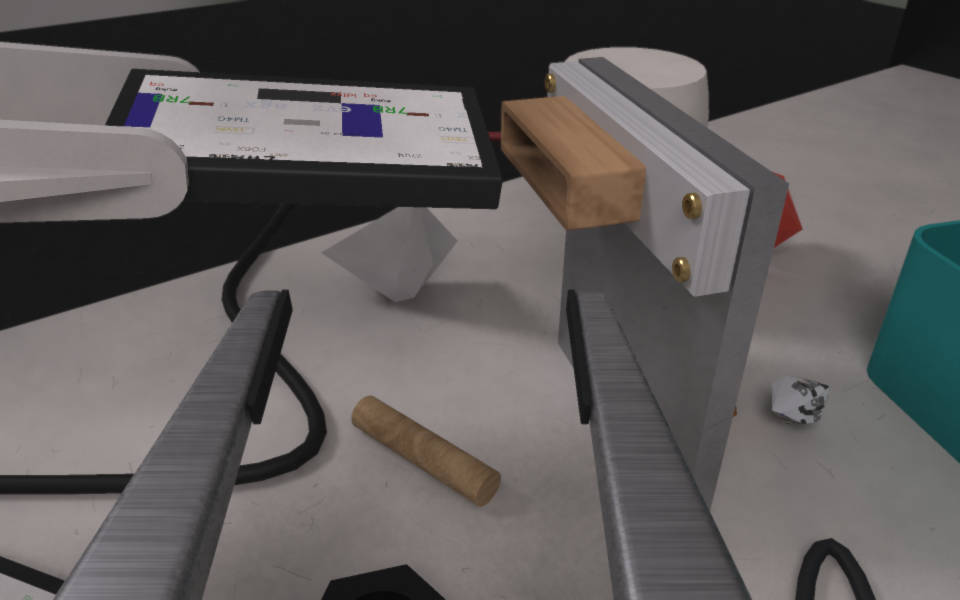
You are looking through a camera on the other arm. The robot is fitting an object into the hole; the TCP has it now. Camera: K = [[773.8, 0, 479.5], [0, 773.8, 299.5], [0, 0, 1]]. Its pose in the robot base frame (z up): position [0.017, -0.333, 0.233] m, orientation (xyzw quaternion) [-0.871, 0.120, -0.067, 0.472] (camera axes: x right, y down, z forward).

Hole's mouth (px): [531, 160]
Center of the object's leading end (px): [484, 144]
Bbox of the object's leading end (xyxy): [470, 87, 503, 209]
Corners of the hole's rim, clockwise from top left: [503, 109], [567, 180], [564, 221], [503, 145]
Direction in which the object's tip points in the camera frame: [0.98, 0.00, 0.19]
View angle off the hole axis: 71.6 degrees
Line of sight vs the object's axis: 78.8 degrees
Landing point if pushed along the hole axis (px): [533, 139]
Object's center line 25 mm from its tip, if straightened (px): [404, 152]

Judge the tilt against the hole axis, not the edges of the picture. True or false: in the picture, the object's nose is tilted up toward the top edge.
False

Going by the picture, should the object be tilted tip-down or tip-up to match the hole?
tip-up

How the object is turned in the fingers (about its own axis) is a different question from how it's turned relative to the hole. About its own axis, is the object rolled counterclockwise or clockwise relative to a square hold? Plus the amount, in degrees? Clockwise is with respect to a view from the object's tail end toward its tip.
7.6 degrees clockwise

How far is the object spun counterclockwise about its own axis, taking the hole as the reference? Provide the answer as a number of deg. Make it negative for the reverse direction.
-7.4

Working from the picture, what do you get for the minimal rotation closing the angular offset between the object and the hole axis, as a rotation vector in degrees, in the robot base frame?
[0, -6, 7]

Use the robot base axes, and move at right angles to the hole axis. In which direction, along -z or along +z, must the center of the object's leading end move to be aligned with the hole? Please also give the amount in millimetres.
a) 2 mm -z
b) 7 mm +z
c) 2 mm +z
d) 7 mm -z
d

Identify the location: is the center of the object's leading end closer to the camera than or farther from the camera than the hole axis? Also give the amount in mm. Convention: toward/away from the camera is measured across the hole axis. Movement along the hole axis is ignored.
3 mm closer

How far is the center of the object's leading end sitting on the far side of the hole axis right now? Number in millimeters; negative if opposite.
-3

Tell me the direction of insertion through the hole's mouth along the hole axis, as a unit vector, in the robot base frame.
[1.00, 0.00, 0.00]

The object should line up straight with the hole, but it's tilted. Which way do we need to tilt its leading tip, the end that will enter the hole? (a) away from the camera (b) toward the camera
a

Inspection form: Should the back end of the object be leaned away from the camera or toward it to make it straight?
The back end should be leaned 3.7° toward the camera.

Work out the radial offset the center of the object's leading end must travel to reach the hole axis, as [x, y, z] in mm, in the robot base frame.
[0.0, 0.3, -7.3]
